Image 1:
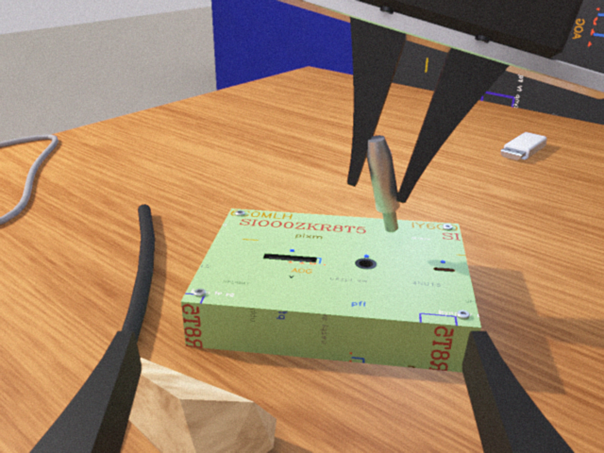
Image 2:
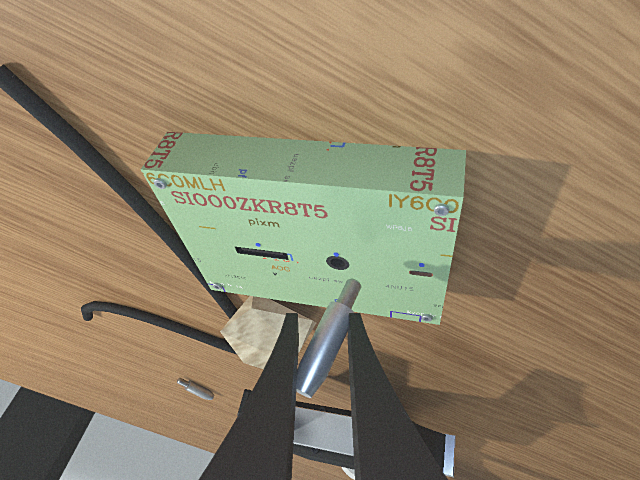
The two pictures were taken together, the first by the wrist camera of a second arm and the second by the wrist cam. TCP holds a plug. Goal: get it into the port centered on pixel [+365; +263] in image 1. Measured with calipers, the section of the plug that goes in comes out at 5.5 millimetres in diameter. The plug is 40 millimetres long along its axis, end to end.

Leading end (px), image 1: (392, 230)
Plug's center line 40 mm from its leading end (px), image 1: (376, 139)
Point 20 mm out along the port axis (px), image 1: (368, 219)
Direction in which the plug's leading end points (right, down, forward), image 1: [0.22, 0.84, 0.50]
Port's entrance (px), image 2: (337, 262)
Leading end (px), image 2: (355, 281)
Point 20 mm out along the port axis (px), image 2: (325, 309)
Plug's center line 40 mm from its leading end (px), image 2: (302, 391)
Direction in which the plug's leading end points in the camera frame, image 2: [0.43, -0.78, 0.46]
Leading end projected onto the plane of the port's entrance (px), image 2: (361, 253)
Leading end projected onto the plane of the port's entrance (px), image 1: (389, 255)

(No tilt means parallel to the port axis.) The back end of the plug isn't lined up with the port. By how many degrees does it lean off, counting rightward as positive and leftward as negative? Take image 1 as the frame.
-13°

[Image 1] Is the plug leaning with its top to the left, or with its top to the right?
Top to the left

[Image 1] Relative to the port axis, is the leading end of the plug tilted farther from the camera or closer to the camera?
Farther

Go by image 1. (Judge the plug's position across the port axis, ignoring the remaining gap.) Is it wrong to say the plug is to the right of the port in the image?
No

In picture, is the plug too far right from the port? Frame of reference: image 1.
Yes

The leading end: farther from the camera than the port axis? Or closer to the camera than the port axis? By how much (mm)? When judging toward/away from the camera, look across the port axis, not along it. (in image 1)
Farther, 7.9 mm

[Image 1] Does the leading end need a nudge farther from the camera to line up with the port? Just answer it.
No

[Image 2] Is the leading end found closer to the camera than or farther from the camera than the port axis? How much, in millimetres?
Closer, 9.5 mm

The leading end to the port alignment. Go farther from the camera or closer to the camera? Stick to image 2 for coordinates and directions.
Farther

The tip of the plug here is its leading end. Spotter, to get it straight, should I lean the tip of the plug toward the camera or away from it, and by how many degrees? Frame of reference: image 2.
Away from the camera, 8°

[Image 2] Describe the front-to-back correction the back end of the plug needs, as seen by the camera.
Leaning toward the camera
